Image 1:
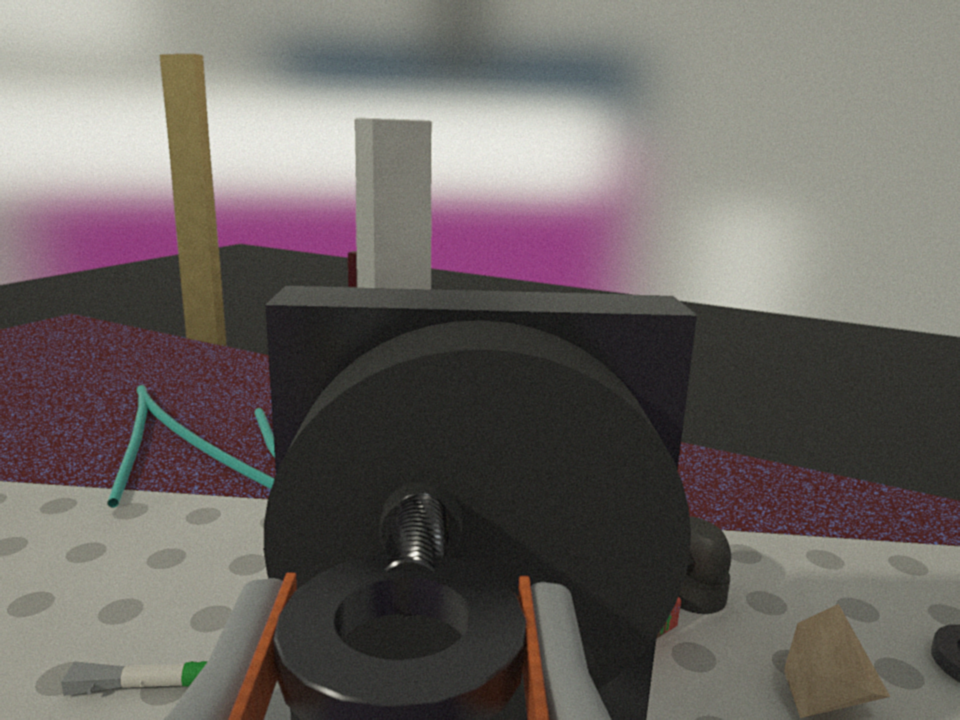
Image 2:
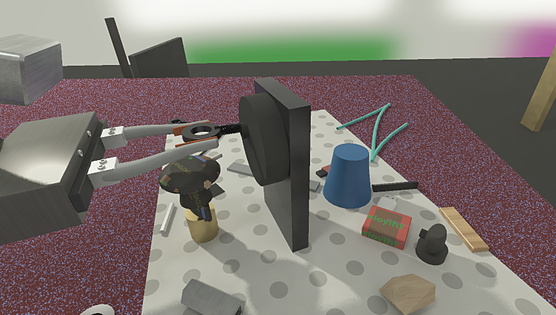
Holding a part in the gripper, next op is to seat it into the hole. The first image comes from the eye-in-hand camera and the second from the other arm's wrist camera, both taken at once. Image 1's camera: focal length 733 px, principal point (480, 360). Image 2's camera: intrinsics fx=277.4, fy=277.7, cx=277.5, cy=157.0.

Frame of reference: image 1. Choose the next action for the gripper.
Tilt the part's rear end 3° away from the camera, pivoting on its tip. Move the part 3.9 mm away from the camera. Then push it straight in.
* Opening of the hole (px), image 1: (420, 533)
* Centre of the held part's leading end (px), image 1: (421, 516)
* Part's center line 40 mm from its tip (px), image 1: (398, 664)
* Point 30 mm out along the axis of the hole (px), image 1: (407, 645)
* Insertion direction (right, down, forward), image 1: [-0.02, -0.31, 0.95]
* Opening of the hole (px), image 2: (241, 131)
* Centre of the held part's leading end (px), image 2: (239, 127)
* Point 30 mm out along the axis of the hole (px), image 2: (208, 137)
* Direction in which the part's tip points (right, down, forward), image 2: [0.94, -0.18, 0.30]
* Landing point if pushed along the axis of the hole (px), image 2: (240, 127)
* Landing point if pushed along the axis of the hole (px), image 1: (421, 514)
